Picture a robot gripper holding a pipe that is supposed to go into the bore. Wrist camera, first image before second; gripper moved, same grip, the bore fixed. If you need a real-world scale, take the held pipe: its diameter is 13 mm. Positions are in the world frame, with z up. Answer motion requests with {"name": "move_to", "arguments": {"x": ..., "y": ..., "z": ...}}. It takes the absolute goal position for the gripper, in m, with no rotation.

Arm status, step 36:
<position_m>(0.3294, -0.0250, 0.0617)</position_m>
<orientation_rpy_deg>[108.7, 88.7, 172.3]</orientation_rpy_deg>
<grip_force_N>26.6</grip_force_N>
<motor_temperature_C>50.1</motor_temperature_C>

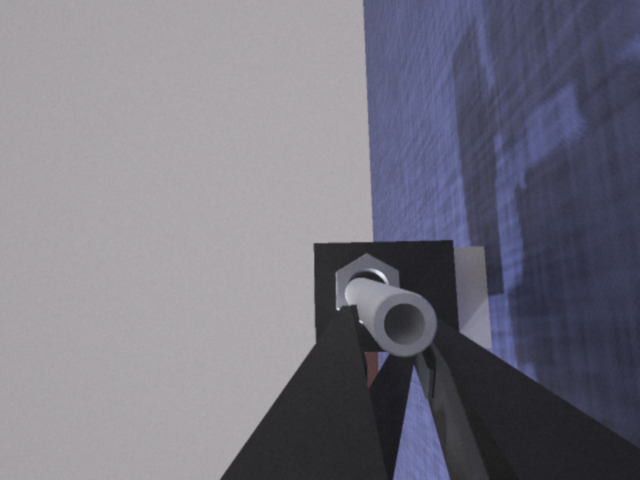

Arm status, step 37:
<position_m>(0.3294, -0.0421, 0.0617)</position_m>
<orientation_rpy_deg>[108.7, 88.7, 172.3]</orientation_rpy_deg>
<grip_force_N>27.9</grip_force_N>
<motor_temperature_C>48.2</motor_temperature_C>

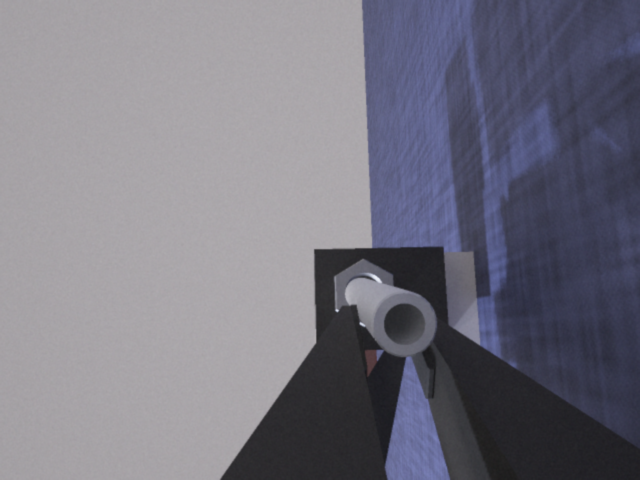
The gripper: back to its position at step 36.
{"name": "move_to", "arguments": {"x": 0.3294, "y": -0.0250, "z": 0.0617}}
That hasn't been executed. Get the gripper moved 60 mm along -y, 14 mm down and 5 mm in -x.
{"name": "move_to", "arguments": {"x": 0.3244, "y": -0.1021, "z": 0.0477}}
